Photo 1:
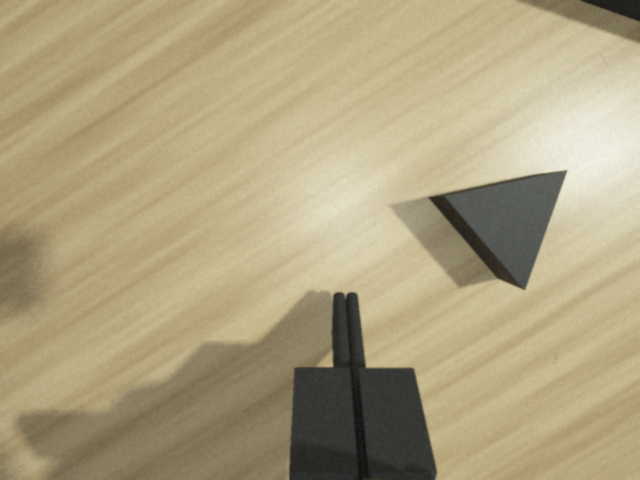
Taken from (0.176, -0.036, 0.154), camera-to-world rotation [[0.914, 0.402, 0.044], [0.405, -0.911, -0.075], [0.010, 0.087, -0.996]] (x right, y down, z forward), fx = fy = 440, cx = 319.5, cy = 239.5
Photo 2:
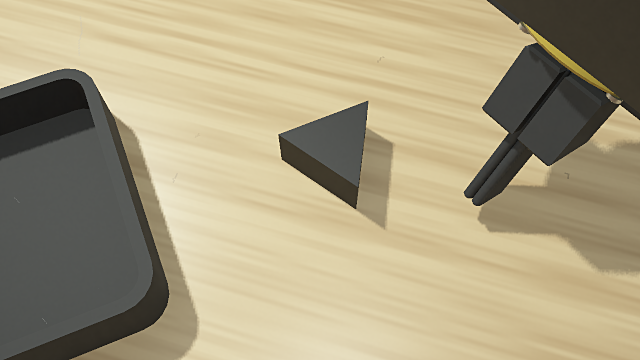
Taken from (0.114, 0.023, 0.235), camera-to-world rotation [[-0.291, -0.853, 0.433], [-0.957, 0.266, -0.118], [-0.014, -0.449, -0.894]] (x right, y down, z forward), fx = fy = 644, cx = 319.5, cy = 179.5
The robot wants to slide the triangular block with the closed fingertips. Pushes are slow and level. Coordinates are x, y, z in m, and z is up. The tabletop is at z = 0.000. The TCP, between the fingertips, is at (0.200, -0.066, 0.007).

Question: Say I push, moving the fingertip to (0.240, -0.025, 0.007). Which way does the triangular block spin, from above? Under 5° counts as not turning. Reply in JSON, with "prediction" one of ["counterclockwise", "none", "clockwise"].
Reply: {"prediction": "counterclockwise"}
